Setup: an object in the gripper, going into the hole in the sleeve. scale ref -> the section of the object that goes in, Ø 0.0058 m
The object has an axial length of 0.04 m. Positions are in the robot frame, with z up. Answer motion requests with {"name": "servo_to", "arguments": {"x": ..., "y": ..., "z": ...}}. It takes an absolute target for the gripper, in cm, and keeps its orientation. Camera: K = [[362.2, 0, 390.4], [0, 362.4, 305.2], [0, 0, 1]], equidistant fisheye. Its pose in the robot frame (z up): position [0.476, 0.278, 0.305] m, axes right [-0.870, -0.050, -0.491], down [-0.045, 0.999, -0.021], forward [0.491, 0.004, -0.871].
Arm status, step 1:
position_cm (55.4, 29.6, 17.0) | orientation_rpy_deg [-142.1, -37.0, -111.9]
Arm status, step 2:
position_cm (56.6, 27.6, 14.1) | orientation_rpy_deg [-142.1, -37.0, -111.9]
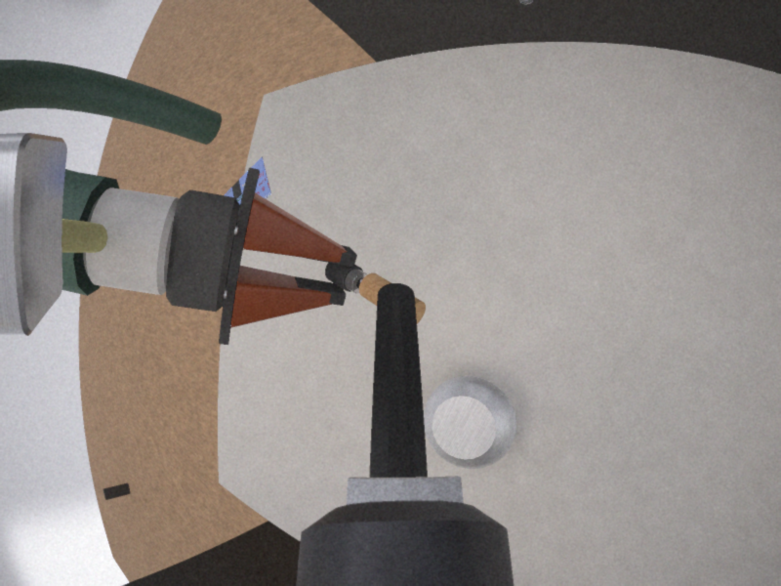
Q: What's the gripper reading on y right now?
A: 27.6 cm
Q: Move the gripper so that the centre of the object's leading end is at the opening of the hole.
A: {"name": "servo_to", "arguments": {"x": 56.9, "y": 27.7, "z": 13.9}}
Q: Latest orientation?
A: [-142.1, -37.0, -111.9]
